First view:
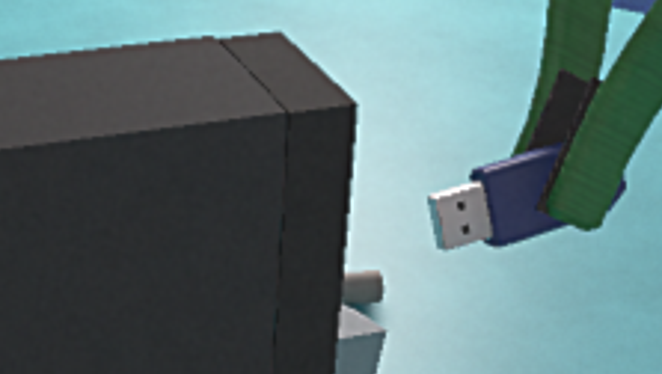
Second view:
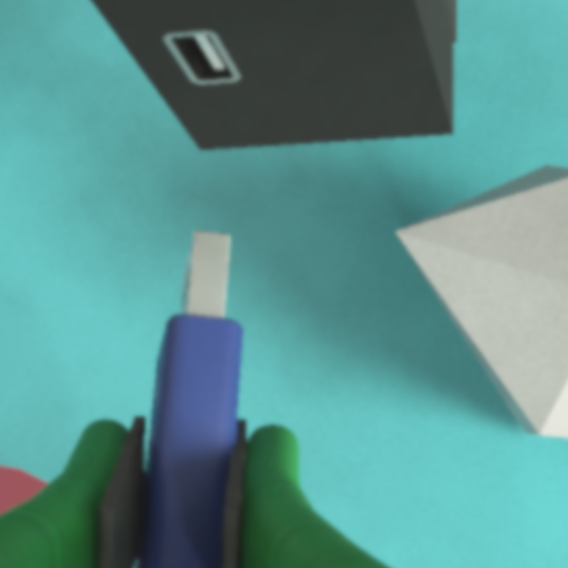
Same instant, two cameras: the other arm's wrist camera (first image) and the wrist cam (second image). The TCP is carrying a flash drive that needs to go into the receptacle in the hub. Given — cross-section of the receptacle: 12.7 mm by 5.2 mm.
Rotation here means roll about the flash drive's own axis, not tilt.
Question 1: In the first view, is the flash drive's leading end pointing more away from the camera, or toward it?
toward

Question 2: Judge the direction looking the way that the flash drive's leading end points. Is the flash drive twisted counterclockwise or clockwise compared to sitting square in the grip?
clockwise
